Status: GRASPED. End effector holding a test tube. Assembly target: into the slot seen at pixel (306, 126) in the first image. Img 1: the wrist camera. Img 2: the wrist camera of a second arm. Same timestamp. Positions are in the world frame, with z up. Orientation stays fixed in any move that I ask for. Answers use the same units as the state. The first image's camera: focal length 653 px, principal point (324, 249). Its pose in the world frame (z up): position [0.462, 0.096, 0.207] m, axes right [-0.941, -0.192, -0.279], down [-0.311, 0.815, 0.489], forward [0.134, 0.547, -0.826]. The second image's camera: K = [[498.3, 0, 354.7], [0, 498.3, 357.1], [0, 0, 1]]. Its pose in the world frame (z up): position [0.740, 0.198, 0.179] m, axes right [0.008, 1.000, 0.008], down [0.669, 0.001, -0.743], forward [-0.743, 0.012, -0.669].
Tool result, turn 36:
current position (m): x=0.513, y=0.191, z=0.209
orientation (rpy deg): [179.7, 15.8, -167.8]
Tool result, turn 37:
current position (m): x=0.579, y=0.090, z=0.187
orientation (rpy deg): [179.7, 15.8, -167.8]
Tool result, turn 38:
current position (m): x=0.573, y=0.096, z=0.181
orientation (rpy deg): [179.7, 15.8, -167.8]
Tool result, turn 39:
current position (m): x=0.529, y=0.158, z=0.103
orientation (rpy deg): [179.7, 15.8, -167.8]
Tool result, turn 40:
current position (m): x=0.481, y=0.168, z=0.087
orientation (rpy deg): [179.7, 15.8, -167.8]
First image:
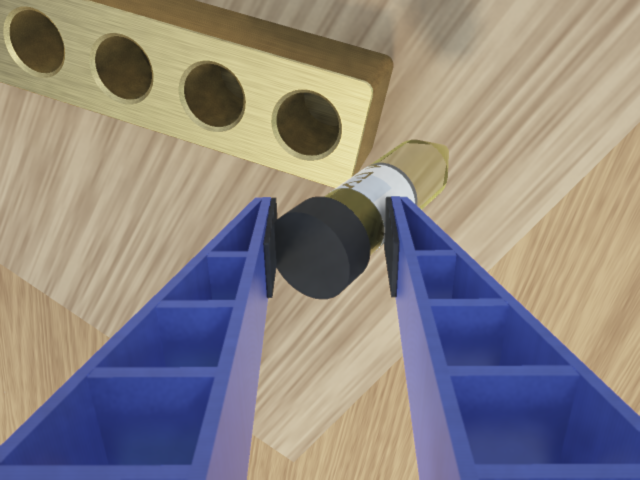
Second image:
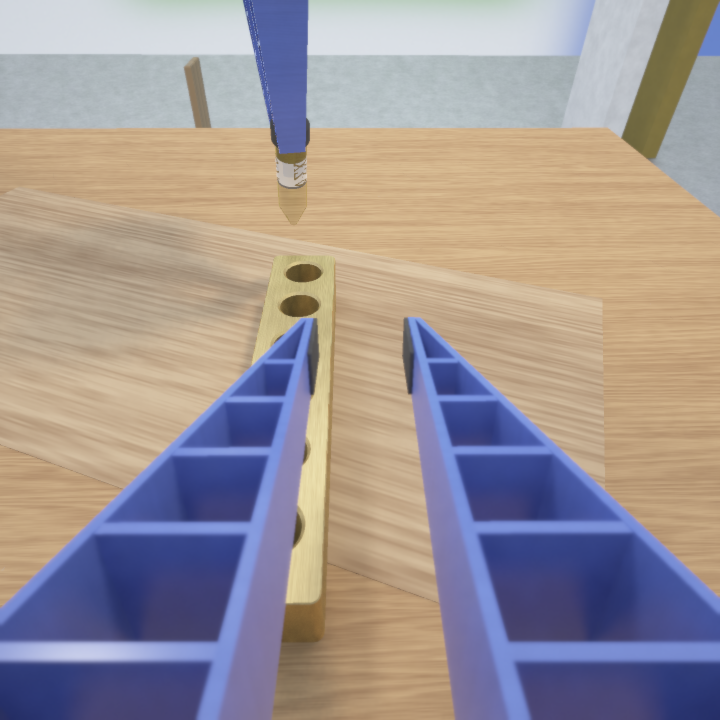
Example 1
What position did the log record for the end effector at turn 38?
x=0.573, y=0.096, z=0.181

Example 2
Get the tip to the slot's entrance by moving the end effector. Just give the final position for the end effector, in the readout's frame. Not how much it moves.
x=0.521, y=0.176, z=0.079

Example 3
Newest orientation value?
[179.7, 15.8, -167.8]

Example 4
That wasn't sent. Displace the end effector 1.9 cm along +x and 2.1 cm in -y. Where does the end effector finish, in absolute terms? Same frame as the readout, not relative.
x=0.500, y=0.147, z=0.087
